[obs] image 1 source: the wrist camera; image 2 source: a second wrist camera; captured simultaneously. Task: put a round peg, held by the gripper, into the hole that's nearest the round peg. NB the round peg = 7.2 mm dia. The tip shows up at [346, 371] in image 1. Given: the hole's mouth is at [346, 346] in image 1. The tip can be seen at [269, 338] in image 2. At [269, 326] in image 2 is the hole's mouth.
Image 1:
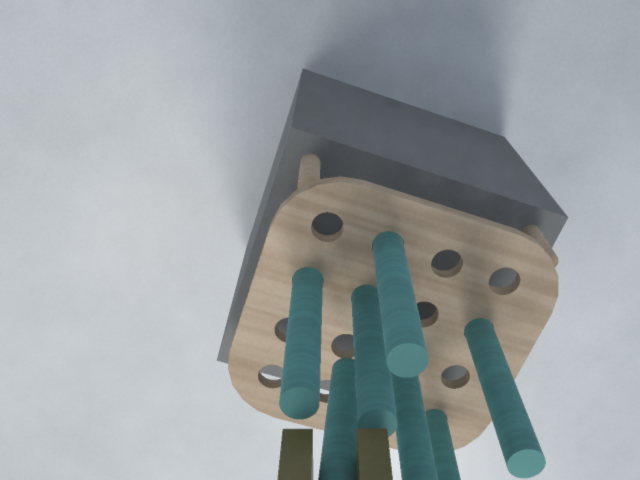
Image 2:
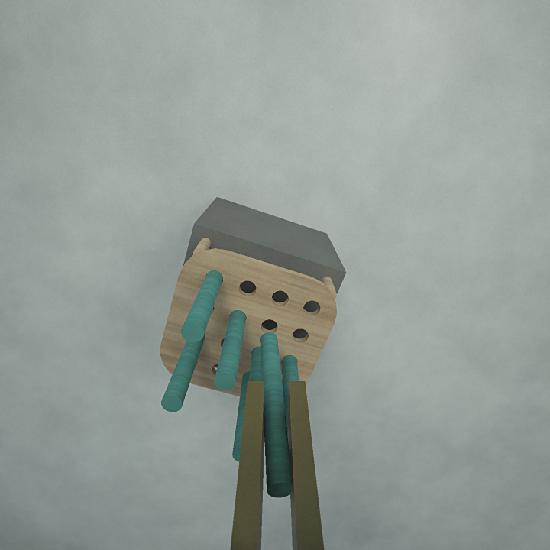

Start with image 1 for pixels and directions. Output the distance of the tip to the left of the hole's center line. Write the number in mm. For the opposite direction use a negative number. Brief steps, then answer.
Tip at [346, 371], hole at [346, 346]
Gap along the axis ≈ 10.1 mm
Pushed straight in, it lands at [346, 346]
Its miss has a component of 0.0 px to the right
Scale that way ≈ 4.0 px/mm
Offset = 0.0 / 4.0 = 0.0 mm
Answer: 0.0

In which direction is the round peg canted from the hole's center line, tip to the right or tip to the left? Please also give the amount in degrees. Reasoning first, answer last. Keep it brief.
Tip at [346, 371]
30 mm back along its center line: [340, 447]
If it were straight, that would be at [349, 465]
The difference has a component of 8.6 px to the left
At about 5.15 px/mm, that's 8.6 / 5.15 = 1.7 mm
Its back end leans asin(1.7 / 30) = 3° that way, so its tip points to the right
Answer: 3 degrees right

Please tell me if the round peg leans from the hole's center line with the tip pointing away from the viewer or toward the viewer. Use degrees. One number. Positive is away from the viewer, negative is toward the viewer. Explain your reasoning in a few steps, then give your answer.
Tip at [346, 371]
30 mm back along its center line: [340, 447]
If it were straight, that would be at [349, 465]
The difference has a component of 16.5 px toward the viewer
At about 3.91 px/mm, that's 16.5 / 3.91 = 4.2 mm
Its back end leans asin(4.2 / 30) = 8° that way, so its tip points away from the viewer
Answer: 8
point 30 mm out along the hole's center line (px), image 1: [348, 429]
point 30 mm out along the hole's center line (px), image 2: [268, 367]
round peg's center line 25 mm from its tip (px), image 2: [272, 383]
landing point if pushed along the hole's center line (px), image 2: [269, 326]

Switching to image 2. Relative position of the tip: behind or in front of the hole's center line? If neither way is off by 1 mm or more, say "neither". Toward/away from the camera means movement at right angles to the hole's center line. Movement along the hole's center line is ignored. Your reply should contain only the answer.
neither

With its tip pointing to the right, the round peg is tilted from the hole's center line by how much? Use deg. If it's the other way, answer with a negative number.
-4
